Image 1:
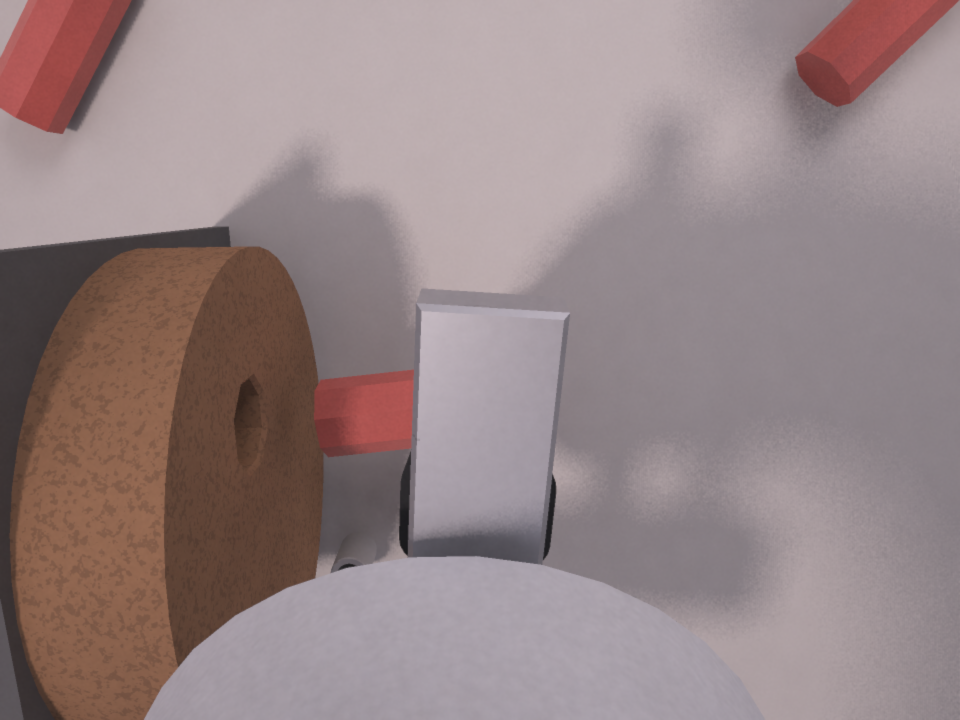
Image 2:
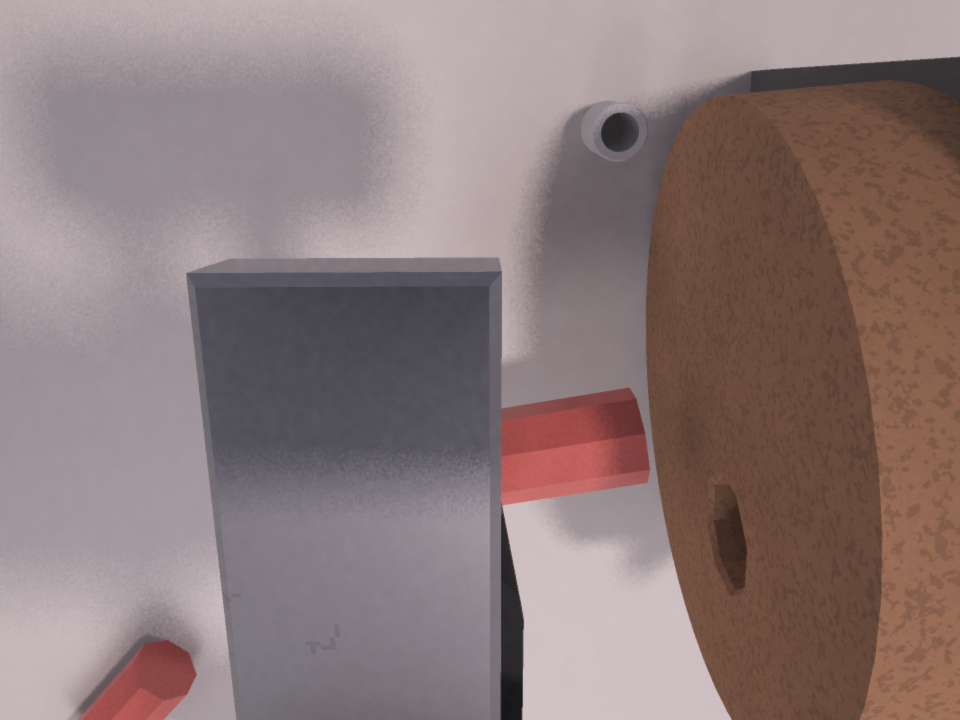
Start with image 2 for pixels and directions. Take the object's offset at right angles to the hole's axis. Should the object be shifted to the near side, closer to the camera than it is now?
Yes
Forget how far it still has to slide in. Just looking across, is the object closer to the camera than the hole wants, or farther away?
farther away
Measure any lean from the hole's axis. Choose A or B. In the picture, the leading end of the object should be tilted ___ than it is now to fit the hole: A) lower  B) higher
A
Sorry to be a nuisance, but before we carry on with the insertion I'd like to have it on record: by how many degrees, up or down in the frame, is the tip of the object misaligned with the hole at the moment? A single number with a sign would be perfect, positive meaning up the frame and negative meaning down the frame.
+5°
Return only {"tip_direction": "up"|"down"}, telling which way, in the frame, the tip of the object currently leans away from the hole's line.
{"tip_direction": "up"}
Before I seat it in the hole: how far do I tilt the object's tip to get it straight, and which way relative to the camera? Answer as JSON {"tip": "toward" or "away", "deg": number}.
{"tip": "away", "deg": 3}
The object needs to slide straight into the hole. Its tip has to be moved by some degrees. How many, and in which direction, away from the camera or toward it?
3 degrees, away from the camera.
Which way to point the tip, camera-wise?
Away from the camera.
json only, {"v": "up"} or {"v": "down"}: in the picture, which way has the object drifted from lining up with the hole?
{"v": "up"}
